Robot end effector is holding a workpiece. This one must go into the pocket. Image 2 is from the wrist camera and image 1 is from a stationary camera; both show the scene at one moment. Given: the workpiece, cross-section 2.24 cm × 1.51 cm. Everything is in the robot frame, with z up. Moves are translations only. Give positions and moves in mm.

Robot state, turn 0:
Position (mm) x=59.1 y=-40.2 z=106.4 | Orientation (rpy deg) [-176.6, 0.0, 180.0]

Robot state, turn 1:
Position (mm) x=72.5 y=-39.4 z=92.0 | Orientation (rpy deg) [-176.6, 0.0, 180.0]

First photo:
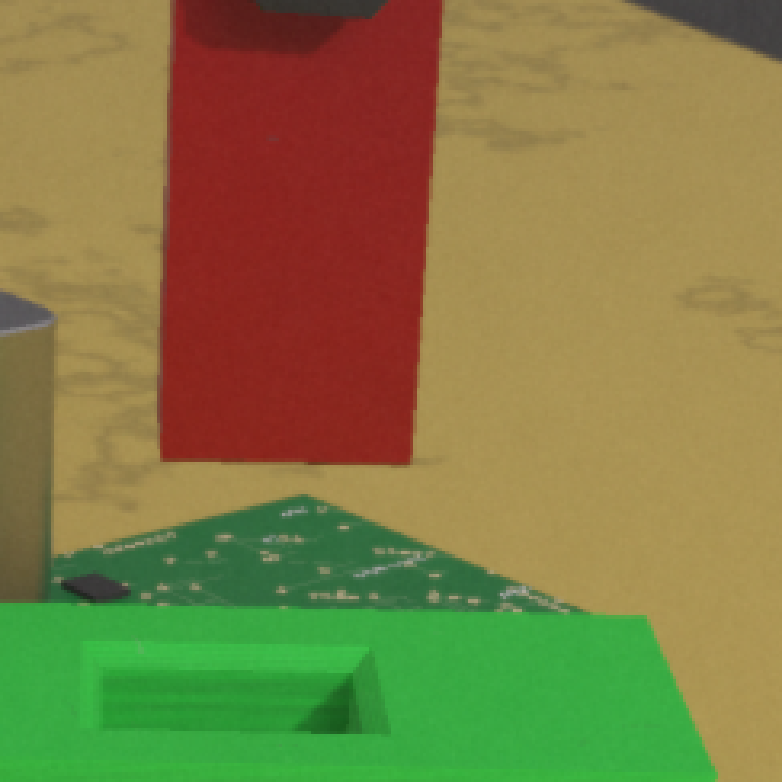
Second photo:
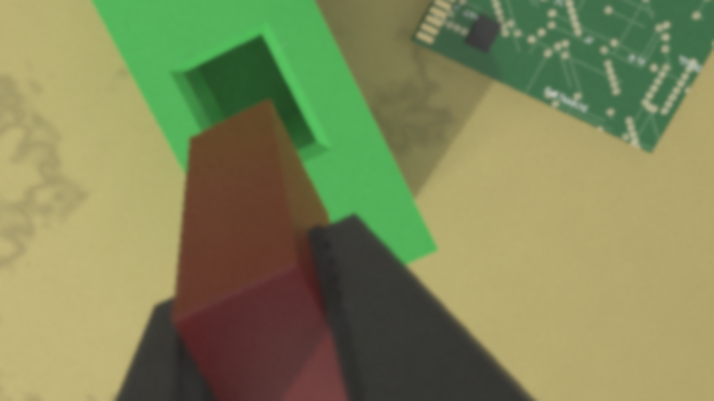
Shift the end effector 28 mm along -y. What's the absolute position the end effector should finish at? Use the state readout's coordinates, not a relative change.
x=72.5 y=-67.4 z=92.0
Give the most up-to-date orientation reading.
[-176.6, 0.0, 180.0]
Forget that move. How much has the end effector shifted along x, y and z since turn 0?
x=13.4 y=0.8 z=-14.4
